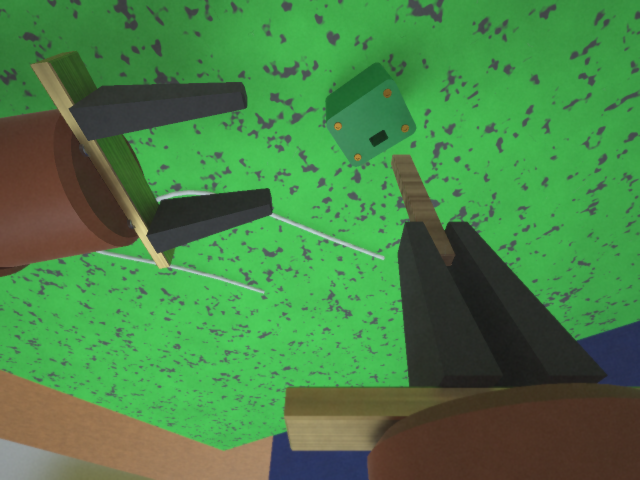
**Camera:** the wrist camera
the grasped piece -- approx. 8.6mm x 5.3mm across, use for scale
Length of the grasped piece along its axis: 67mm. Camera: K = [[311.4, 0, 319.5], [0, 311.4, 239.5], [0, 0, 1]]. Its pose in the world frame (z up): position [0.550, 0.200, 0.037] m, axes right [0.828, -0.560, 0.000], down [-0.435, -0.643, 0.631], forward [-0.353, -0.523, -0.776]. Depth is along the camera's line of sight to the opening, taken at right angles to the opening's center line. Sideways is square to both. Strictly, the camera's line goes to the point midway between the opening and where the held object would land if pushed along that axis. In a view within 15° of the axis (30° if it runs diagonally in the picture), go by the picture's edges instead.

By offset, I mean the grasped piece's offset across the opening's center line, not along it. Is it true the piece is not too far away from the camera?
No
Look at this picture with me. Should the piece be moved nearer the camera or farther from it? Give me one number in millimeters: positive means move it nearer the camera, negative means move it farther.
+3 mm
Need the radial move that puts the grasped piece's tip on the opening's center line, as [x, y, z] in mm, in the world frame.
[-5.4, 3.9, 0.0]
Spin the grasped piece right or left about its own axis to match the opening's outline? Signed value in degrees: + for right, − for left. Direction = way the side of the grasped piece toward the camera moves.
-34
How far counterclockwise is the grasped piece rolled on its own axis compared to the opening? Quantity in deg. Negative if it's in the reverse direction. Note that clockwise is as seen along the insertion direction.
-34
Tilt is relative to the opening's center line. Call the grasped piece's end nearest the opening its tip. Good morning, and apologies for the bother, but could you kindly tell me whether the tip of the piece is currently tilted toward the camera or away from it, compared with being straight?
Toward
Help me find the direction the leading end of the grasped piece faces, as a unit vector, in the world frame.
[0.03, 0.05, -1.00]
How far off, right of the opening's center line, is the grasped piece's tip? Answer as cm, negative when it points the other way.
0.6
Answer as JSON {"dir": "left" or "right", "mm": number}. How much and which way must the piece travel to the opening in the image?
{"dir": "left", "mm": 6}
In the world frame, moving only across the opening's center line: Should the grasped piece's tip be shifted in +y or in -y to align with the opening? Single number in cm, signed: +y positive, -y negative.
0.4
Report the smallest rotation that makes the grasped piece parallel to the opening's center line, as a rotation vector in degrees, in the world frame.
[-3, 2, 0]
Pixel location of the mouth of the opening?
[378, 138]
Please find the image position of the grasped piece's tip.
[400, 159]
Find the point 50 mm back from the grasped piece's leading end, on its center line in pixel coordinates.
[426, 226]
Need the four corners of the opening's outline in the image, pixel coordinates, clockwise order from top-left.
[368, 138], [383, 129], [388, 138], [373, 147]
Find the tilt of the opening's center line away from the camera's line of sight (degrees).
23 degrees
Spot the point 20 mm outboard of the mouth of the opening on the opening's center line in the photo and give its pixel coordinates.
[384, 153]
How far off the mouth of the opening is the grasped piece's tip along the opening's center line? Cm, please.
2.6 cm
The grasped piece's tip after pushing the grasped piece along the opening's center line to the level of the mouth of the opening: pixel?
[390, 138]
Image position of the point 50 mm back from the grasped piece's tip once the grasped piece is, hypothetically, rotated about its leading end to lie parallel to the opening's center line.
[428, 220]
